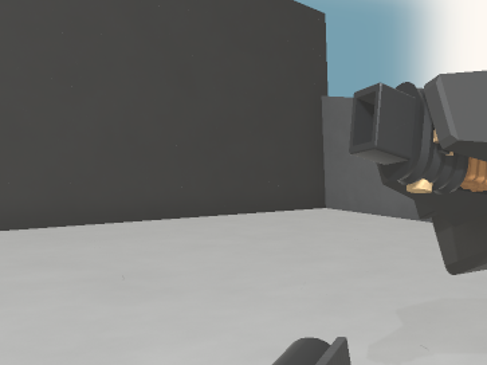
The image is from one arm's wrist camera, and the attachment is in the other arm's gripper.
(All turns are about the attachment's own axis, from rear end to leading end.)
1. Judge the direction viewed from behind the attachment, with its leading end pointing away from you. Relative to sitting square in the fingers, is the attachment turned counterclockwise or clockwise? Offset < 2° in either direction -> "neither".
counterclockwise

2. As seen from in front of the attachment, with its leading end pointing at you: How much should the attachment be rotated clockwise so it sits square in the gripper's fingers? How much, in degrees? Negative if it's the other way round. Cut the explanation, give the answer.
-18

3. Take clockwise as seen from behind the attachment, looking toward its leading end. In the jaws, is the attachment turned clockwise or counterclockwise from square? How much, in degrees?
counterclockwise, 18°

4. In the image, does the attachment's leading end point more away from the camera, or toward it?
toward

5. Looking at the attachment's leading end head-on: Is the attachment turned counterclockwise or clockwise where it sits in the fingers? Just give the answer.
clockwise
